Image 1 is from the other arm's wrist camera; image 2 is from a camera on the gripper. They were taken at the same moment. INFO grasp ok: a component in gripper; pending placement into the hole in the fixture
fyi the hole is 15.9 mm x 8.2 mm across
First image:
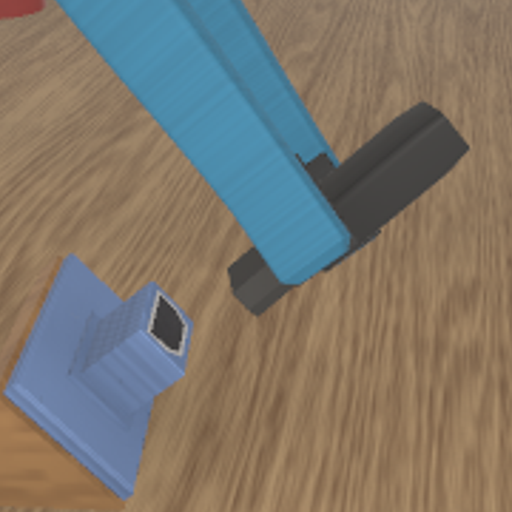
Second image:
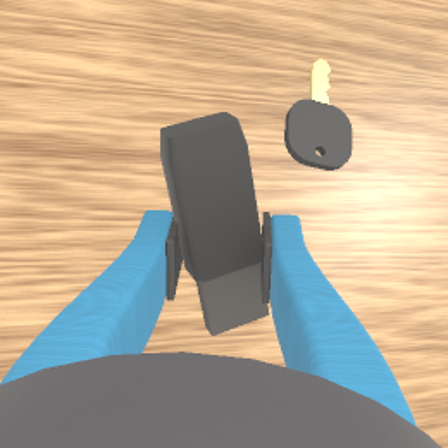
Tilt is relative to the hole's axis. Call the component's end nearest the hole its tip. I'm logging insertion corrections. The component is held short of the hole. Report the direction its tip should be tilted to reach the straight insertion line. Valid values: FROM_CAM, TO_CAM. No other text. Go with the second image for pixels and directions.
TO_CAM
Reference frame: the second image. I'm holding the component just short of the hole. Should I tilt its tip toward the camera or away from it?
Toward the camera.
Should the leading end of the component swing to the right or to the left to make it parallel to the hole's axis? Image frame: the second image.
left
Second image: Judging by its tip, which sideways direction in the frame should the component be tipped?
Left
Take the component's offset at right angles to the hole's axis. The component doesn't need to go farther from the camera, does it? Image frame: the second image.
No, it doesn't.
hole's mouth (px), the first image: (168, 325)
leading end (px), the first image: (241, 294)
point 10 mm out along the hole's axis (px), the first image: (203, 299)
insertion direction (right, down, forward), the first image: [-0.74, 0.55, 0.39]
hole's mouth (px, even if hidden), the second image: (222, 388)
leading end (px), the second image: (235, 318)
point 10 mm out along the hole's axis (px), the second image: (223, 355)
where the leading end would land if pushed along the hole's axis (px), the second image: (233, 380)
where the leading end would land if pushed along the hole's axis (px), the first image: (174, 343)
